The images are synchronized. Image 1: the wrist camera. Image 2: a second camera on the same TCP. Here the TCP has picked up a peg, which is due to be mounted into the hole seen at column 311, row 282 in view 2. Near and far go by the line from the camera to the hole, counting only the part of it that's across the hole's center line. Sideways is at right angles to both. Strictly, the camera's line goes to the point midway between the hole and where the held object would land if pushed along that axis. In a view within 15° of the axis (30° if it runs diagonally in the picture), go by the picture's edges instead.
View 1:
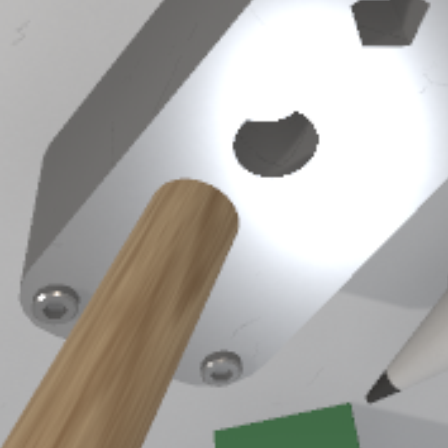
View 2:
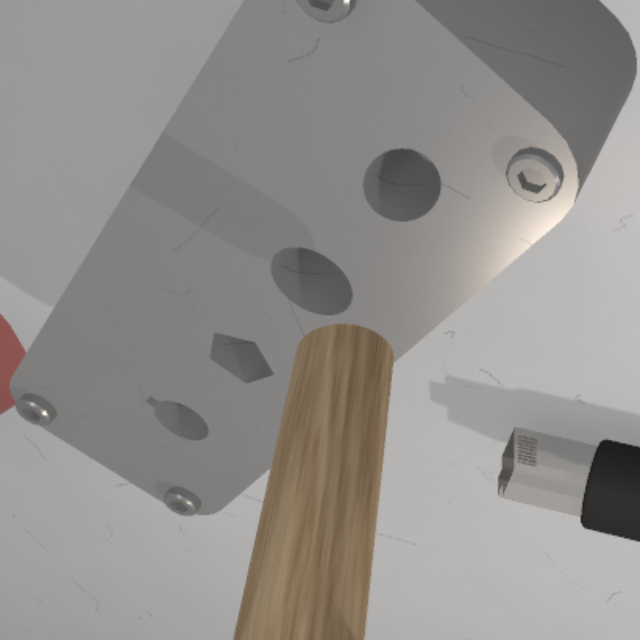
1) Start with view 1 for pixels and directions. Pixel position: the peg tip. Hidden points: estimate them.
[194, 216]
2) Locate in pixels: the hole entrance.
[276, 143]
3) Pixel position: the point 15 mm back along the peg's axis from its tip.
[143, 314]
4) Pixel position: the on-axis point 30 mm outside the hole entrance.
[308, 331]
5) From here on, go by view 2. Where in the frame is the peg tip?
[345, 356]
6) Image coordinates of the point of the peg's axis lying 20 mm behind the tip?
[320, 514]
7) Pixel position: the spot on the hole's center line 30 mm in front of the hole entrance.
[150, 477]
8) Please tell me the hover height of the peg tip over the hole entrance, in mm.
11.0
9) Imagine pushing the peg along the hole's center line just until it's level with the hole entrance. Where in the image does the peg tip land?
[389, 293]
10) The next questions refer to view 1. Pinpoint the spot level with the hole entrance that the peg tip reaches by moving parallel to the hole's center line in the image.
[192, 155]
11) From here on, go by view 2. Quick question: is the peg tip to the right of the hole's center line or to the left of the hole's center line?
Right
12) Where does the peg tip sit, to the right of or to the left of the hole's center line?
Right
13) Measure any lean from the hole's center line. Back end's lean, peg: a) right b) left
a
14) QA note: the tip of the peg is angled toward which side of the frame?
Left
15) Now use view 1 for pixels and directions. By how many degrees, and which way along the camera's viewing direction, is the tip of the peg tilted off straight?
3° away from the camera
